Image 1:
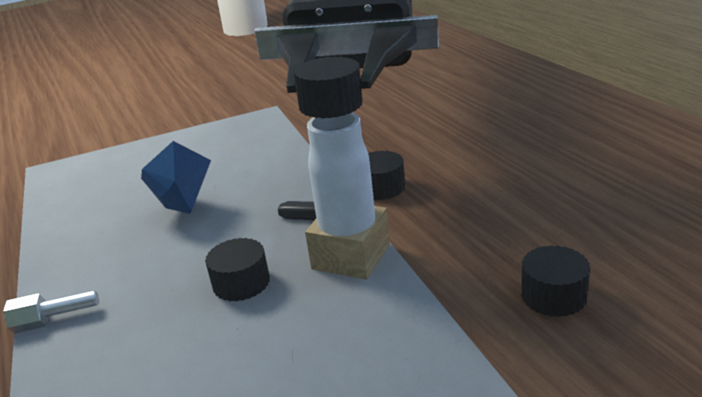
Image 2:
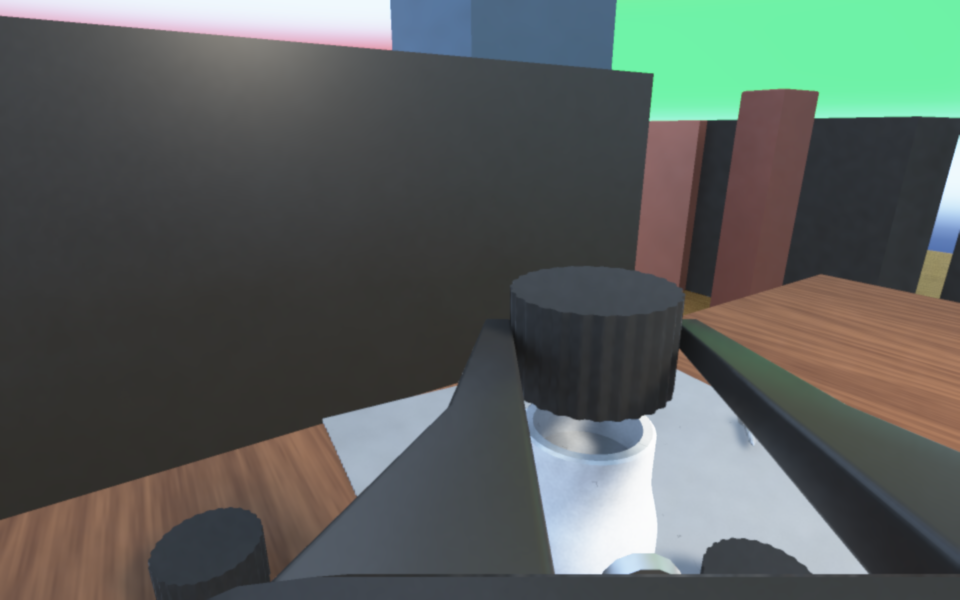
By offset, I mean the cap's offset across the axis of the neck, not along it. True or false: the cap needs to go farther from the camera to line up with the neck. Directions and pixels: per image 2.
False
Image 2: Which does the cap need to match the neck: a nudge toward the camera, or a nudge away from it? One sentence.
It needs a nudge toward the camera.
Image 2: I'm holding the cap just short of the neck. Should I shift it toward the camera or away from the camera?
I should shift it toward the camera.
